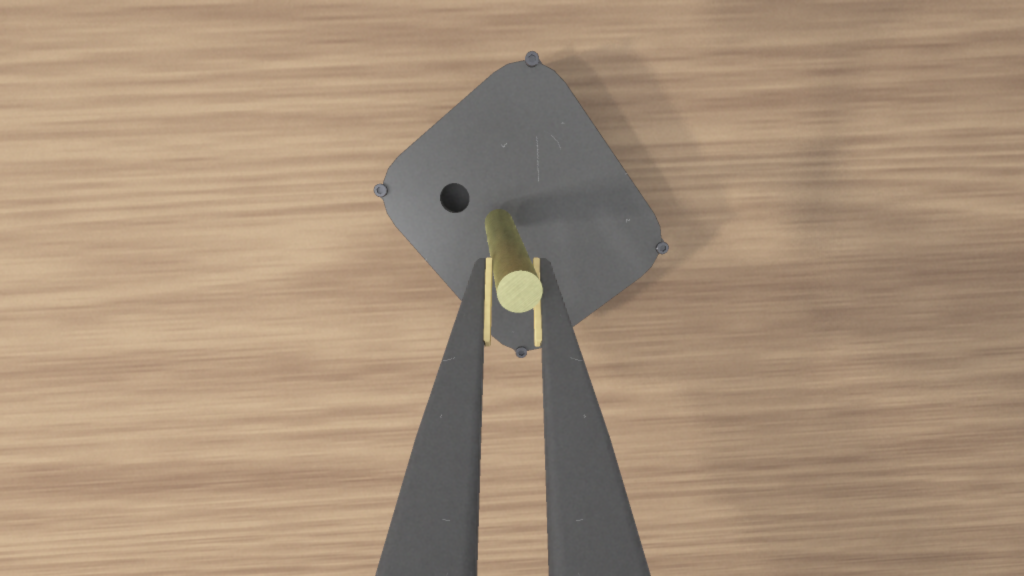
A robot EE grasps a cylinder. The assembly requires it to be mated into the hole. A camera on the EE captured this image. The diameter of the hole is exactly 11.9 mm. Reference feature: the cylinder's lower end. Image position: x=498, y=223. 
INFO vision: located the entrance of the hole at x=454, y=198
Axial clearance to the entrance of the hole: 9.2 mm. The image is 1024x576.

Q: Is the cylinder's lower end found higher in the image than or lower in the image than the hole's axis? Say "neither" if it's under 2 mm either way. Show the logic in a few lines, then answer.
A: Tip at x=498, y=223, hole at x=454, y=198
Gap along the axis ≈ 9.2 mm
Pushed straight in, it lands at x=498, y=220
Its miss has a component of 22.1 px down in the image
Scale that way ≈ 2.51 px/mm
Offset = 22.1 / 2.51 = 8.8 mm
Answer: Lower
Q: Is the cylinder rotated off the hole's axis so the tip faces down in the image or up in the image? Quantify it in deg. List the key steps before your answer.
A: Tip at x=498, y=223
50 mm back along its center line: x=512, y=268
If it were straight, that would be at x=500, y=246
The difference has a component of 22.7 px down in the image
At about 3.62 px/mm, that's 22.7 / 3.62 = 6.3 mm
Its tail end leans asin(6.3 / 50) = 7° that way, so its tip points up in the image
Answer: Up, 7 deg
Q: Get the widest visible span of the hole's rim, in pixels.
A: 31 px
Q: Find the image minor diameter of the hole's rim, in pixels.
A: 29 px
